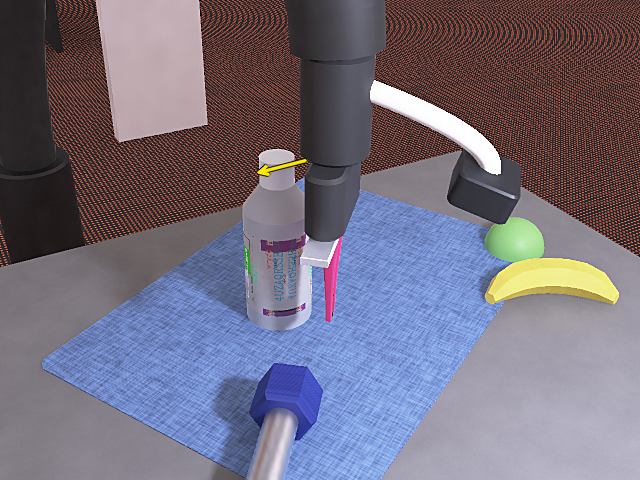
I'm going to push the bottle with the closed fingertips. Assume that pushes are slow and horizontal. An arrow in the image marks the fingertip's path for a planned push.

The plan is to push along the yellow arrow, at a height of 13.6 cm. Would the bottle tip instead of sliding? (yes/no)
yes
